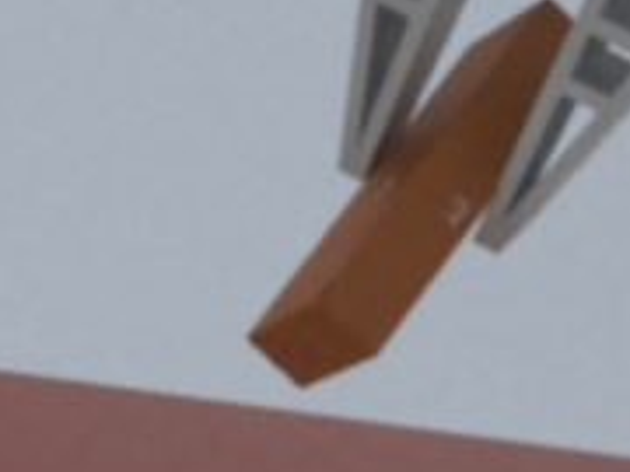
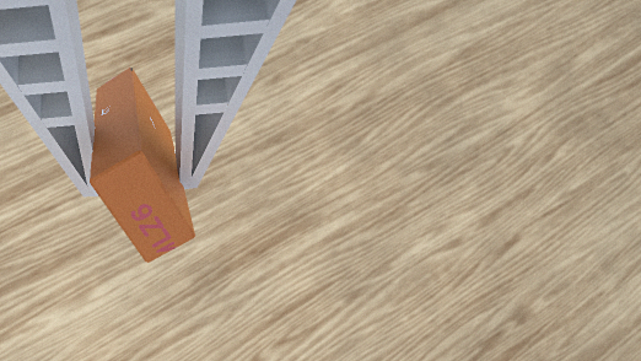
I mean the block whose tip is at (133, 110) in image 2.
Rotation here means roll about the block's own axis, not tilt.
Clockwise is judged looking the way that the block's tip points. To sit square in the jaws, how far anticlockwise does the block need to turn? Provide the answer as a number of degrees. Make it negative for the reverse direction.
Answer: -27.4

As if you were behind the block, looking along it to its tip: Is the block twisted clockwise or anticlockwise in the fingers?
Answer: anticlockwise

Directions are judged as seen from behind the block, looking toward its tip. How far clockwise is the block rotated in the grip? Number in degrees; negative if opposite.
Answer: -27.4

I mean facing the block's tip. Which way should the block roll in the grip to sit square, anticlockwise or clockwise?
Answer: anticlockwise
